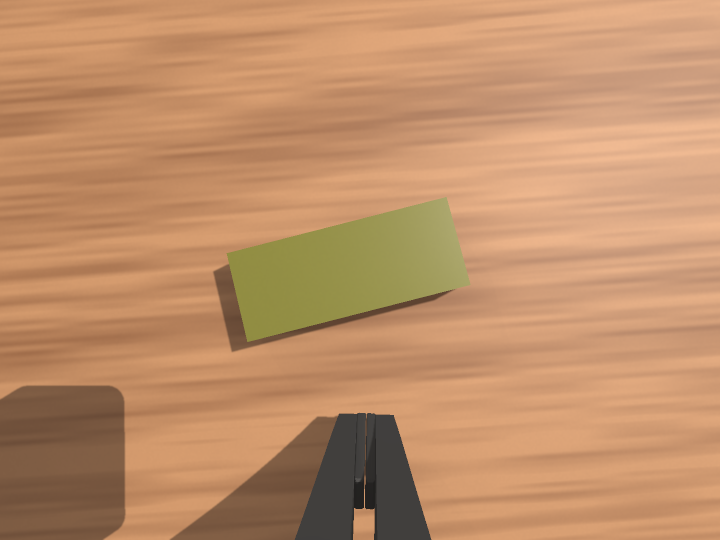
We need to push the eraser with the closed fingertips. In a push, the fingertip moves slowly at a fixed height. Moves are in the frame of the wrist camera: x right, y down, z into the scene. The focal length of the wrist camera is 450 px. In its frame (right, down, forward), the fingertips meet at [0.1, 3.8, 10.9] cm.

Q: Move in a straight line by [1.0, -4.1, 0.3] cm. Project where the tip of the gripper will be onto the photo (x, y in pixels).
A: [406, 258]

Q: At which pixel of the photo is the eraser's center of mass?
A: [348, 270]

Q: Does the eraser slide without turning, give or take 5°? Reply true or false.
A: false
